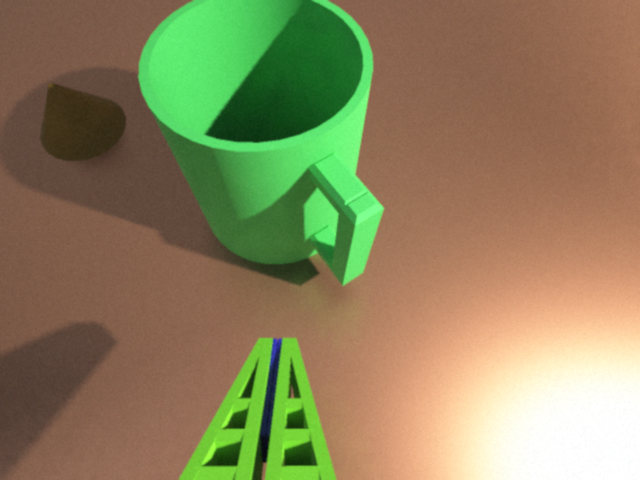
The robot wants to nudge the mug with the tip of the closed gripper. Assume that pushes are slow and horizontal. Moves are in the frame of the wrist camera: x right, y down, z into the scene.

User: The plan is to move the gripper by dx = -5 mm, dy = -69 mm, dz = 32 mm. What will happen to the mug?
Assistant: It slides along with almost no turn.
